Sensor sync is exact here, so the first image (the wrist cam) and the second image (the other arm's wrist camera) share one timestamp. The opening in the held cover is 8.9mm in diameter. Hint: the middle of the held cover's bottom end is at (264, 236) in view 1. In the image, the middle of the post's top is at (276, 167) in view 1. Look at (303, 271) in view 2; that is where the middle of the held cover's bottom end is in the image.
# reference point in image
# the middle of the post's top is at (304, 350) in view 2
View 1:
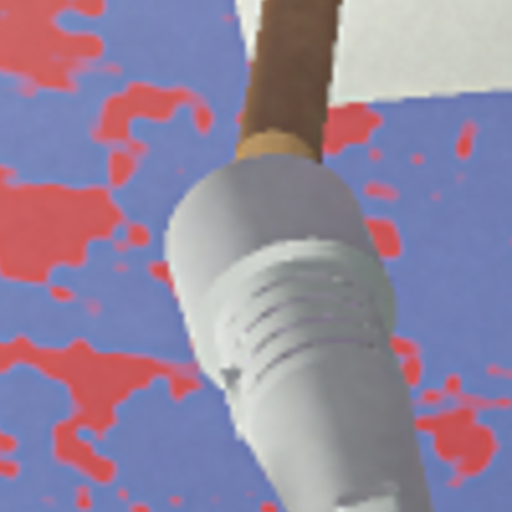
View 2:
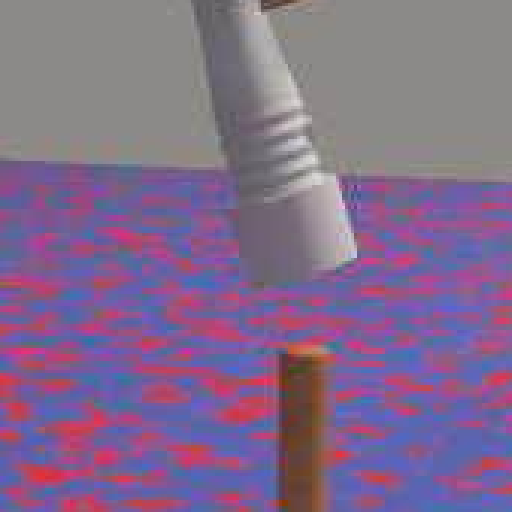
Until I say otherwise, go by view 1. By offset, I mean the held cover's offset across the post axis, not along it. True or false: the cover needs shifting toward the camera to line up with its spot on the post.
False

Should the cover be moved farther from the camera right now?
Yes

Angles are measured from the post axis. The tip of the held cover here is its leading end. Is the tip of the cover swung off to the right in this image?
No.

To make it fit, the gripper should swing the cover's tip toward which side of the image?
Right
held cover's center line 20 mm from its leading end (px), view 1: (314, 374)
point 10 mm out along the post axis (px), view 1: (267, 230)
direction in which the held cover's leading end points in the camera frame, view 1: [-0.30, -0.69, 0.66]
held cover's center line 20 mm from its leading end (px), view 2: (268, 148)
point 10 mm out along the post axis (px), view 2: (306, 289)
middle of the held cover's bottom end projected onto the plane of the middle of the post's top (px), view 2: (302, 352)
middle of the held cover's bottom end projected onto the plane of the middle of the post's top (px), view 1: (277, 151)

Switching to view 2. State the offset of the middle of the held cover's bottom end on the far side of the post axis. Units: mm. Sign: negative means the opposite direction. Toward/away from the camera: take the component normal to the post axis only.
-1.8

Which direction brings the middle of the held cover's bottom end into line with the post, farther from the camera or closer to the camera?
farther
